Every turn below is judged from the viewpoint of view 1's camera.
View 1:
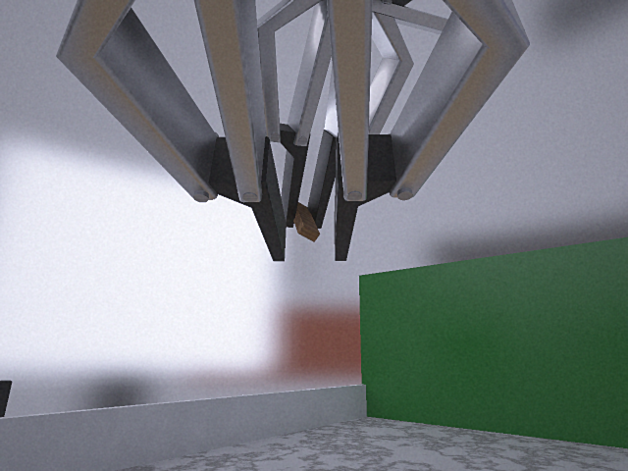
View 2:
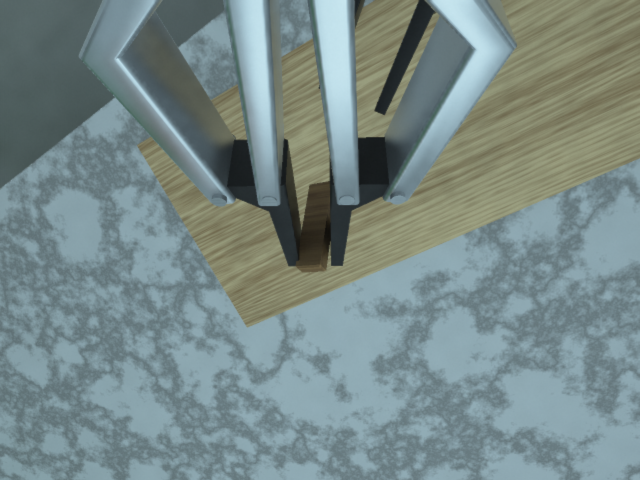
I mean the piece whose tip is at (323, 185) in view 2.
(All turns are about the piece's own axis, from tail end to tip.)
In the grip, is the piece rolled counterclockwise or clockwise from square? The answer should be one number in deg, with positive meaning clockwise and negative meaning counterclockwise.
24

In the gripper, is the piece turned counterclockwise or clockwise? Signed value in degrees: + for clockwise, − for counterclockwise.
24
